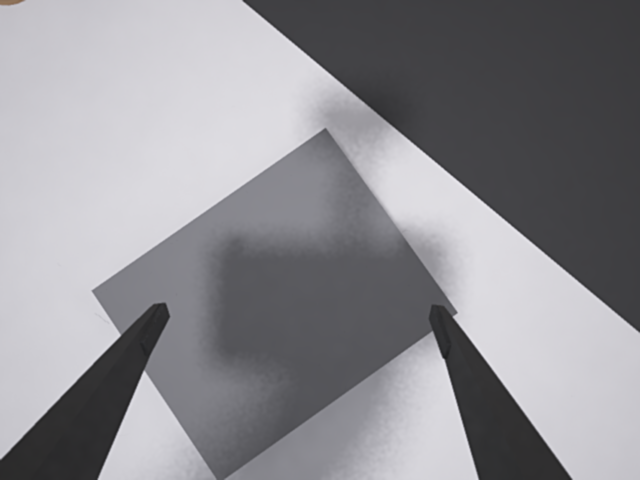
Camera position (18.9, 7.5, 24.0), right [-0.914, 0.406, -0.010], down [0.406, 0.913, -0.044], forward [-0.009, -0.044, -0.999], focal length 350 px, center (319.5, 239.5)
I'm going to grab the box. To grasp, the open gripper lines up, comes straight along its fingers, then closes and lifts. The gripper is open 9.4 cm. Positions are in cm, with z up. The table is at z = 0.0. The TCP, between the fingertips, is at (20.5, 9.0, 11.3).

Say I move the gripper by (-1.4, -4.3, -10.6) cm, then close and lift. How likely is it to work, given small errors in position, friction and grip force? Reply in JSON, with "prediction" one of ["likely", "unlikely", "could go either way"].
{"prediction": "unlikely"}

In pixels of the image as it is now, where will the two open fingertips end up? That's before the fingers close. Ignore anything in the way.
(232, 216) and (373, 217)
